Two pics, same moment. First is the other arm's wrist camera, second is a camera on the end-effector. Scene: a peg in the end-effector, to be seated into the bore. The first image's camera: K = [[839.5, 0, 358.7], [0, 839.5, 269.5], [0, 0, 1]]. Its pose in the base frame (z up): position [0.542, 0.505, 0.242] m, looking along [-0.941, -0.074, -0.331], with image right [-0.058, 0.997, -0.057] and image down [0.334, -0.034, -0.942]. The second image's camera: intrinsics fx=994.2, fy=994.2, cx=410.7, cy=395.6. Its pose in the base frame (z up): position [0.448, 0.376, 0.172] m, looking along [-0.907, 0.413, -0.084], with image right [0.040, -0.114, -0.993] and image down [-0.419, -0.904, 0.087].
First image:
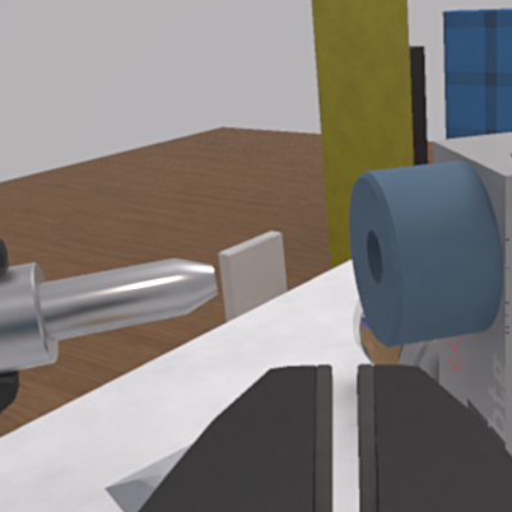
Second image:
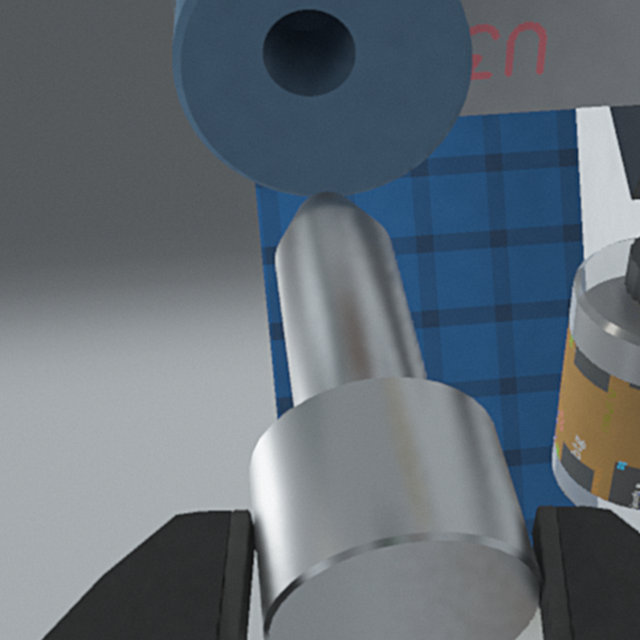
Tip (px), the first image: (214, 279)
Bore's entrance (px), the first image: (374, 257)
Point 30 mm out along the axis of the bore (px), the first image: (264, 272)
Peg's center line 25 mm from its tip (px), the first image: (116, 298)
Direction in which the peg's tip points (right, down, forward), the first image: [0.96, -0.19, 0.21]
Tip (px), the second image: (326, 216)
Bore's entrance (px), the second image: (309, 54)
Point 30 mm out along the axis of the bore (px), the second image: (320, 159)
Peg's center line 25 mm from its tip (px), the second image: (352, 347)
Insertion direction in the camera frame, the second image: [-0.12, -0.72, 0.68]
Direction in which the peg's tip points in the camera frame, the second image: [-0.18, -0.72, 0.68]
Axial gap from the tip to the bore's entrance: 43.1 mm
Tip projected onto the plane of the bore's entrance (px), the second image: (309, 54)
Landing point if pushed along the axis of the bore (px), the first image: (374, 257)
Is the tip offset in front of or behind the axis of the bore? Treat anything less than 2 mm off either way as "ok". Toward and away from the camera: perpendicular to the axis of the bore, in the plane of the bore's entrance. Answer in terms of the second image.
ok
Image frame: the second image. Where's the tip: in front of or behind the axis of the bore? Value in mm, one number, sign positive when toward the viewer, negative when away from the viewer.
0.0
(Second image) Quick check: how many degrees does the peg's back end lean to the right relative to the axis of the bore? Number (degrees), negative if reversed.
+3
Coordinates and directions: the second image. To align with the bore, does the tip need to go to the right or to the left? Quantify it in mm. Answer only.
0.0 mm
